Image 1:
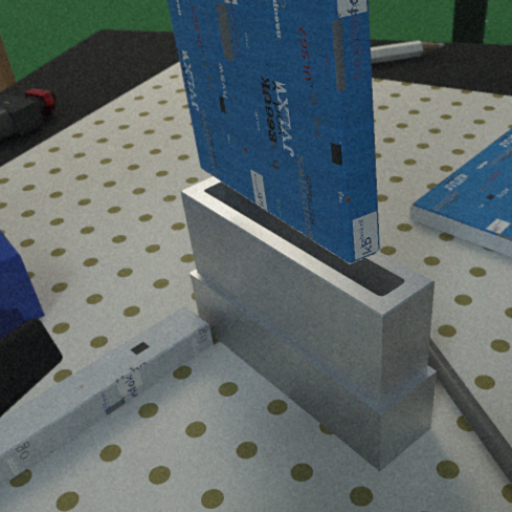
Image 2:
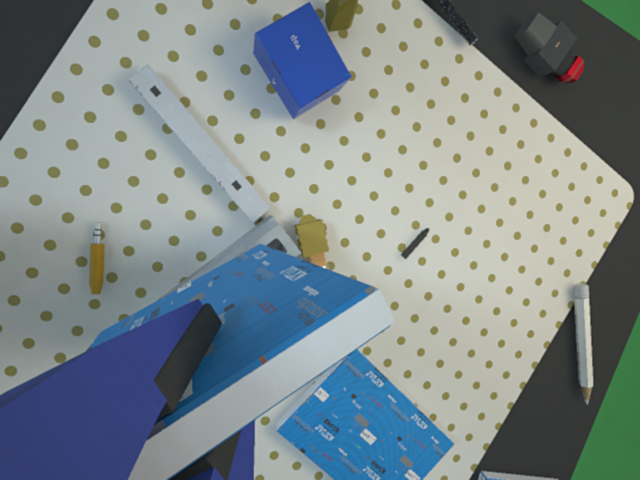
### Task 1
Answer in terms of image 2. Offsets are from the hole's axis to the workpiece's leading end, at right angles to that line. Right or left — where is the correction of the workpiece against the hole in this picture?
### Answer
Right
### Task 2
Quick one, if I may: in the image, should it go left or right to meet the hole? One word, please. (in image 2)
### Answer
right
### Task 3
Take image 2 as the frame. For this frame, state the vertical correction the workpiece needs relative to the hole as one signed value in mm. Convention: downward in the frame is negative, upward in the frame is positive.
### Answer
-4.3 mm
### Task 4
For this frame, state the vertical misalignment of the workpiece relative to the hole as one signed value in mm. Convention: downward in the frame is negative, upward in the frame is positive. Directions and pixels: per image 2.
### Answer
+4.3 mm
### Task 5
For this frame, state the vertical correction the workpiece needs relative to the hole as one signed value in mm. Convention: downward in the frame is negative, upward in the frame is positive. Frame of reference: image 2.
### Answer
-4.3 mm
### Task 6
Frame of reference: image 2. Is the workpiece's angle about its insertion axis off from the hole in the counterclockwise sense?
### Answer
No.
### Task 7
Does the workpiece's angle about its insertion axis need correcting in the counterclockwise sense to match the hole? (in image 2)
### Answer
Yes.
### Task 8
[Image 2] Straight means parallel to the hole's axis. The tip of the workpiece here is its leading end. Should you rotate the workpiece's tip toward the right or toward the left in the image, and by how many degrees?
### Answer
Toward the right, 7°
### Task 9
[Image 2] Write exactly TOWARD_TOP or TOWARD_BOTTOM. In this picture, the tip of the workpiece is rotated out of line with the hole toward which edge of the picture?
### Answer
TOWARD_BOTTOM
